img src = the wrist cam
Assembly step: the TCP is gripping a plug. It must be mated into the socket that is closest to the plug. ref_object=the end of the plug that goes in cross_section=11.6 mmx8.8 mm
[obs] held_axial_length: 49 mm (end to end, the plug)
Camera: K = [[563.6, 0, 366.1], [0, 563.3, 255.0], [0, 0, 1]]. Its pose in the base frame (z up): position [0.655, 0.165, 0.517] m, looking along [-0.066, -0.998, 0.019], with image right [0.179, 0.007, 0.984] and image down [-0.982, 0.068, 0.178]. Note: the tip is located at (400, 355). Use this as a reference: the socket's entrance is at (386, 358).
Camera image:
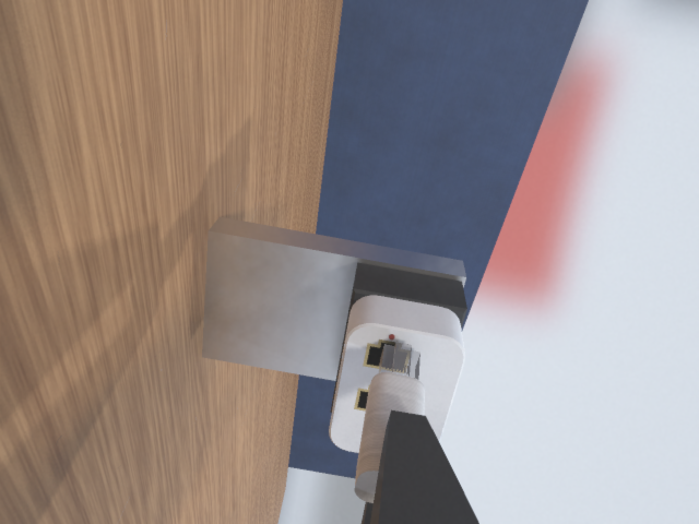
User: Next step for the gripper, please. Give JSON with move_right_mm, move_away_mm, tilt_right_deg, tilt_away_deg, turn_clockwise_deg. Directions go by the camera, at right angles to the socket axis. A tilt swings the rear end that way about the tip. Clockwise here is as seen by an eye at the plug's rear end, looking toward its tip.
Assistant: {"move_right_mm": -4.3, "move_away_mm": 3.2, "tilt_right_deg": 3, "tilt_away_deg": -7, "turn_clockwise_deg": -2}

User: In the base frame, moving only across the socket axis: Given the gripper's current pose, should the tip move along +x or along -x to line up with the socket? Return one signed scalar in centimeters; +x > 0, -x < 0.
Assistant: -0.36

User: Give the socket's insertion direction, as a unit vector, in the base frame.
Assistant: [0.38, -0.93, 0.00]

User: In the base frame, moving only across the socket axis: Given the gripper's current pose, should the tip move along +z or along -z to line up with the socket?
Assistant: -z

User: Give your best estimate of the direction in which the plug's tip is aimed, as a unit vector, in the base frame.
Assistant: [0.49, -0.87, 0.04]
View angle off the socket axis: 36.1 deg
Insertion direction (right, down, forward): [0.06, -0.43, 0.90]
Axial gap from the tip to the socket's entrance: 0.24 cm
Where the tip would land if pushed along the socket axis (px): (400, 350)
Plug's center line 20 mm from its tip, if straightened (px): (399, 396)
